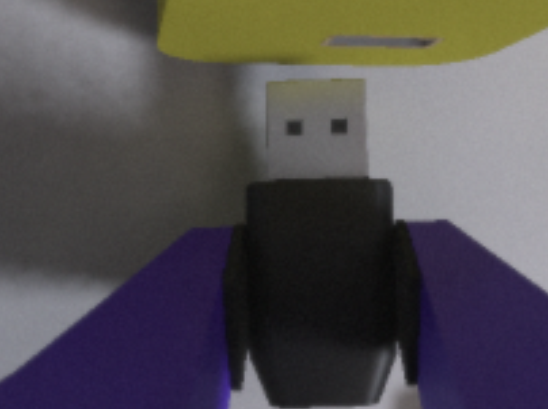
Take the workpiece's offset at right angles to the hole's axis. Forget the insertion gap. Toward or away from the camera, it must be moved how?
Toward the camera
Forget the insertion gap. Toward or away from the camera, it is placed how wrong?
Too far away from the camera
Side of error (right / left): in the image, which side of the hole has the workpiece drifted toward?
Left
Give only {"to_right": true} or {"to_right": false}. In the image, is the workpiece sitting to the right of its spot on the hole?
{"to_right": false}
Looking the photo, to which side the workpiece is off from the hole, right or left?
Left
